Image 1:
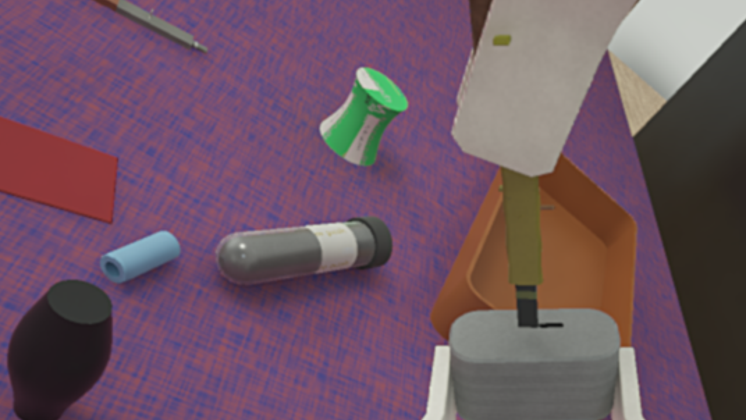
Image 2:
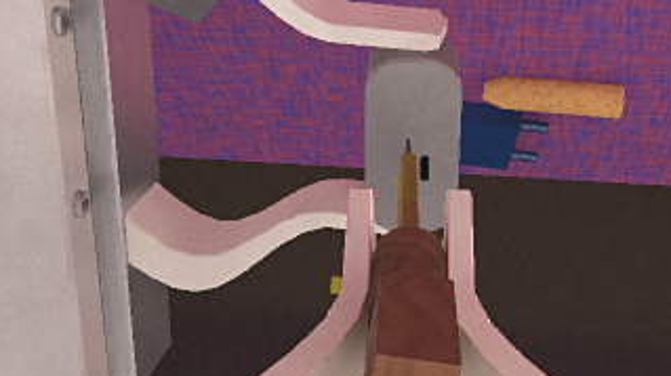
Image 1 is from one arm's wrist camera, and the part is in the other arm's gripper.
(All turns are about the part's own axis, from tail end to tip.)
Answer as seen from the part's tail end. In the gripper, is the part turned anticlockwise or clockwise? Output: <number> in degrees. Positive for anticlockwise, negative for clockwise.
-8
